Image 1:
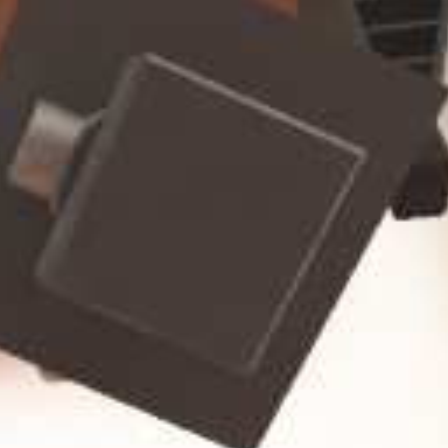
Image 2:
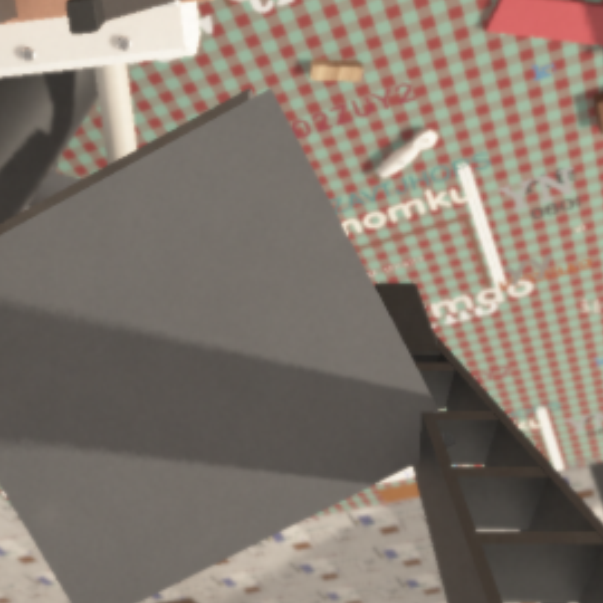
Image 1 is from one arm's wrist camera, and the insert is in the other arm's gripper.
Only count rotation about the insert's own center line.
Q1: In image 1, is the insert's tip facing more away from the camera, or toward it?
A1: Toward
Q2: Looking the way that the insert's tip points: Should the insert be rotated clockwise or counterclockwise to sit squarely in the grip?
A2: Clockwise
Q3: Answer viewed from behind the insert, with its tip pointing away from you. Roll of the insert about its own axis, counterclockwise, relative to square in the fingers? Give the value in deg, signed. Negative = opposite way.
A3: 28
